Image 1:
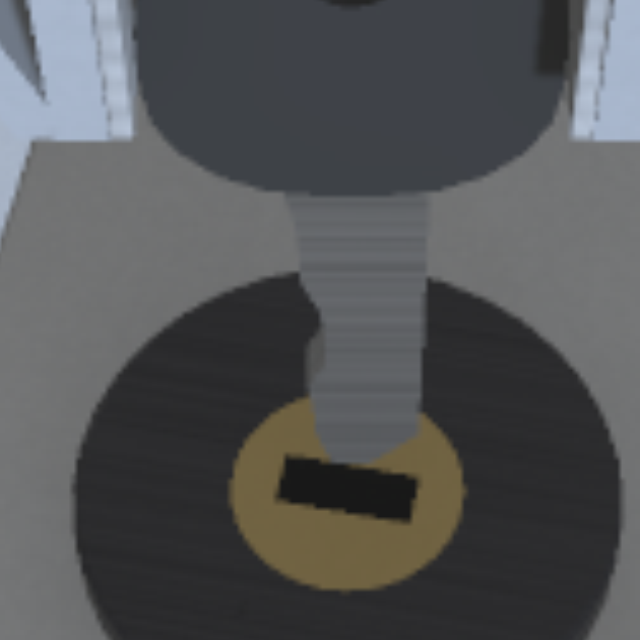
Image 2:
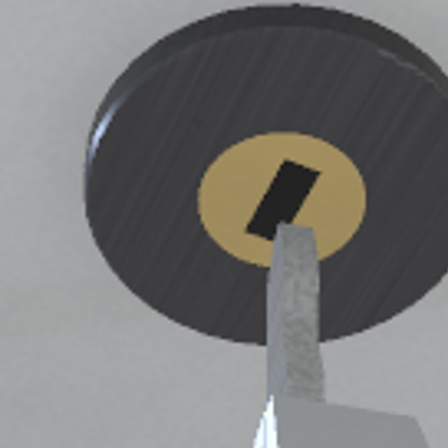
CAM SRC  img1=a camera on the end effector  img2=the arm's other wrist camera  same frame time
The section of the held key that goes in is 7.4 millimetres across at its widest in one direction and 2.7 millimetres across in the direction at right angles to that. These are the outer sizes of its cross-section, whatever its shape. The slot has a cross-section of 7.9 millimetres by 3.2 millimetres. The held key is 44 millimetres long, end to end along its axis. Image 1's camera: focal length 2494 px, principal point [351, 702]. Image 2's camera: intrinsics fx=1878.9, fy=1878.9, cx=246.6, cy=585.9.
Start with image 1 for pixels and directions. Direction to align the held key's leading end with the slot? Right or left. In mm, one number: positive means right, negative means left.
-0.2
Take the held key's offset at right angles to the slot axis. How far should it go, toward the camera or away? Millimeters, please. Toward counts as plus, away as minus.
+0.9 mm
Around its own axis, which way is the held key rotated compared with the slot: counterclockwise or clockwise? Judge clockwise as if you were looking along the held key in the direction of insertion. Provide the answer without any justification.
counterclockwise
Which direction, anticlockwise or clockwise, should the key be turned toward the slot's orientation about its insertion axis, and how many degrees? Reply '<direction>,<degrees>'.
clockwise,11
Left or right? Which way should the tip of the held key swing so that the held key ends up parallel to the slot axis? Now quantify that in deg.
0°
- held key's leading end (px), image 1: [351, 442]
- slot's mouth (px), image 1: [347, 489]
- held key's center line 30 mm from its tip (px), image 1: [351, 96]
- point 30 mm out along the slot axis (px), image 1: [346, 163]
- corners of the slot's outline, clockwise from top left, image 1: [286, 454], [420, 477], [409, 524], [274, 501]
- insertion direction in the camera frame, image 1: [0.00, 0.43, 0.90]
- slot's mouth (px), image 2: [282, 202]
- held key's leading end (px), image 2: [293, 235]
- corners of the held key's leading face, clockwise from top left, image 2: [279, 222], [313, 228], [306, 249], [273, 243]
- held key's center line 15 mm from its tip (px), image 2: [296, 366]
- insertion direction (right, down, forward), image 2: [0.00, -0.76, 0.65]
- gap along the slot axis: 3.7 mm
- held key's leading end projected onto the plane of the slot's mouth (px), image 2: [292, 206]
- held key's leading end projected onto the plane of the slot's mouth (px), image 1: [351, 475]
